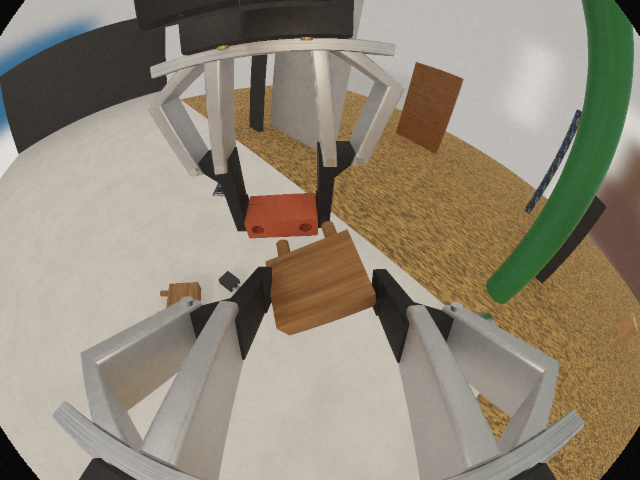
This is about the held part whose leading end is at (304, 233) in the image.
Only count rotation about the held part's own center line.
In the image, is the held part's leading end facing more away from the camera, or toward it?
Away
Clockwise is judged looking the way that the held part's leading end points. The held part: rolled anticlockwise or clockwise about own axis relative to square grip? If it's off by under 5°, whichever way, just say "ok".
Anticlockwise
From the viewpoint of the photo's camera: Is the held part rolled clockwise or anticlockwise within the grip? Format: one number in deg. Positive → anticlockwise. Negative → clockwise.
17.3
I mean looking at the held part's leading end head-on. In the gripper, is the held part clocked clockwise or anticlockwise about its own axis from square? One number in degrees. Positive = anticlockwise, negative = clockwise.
-17.3
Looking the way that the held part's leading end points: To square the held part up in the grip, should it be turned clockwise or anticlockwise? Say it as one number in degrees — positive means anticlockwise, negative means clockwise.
-17.3
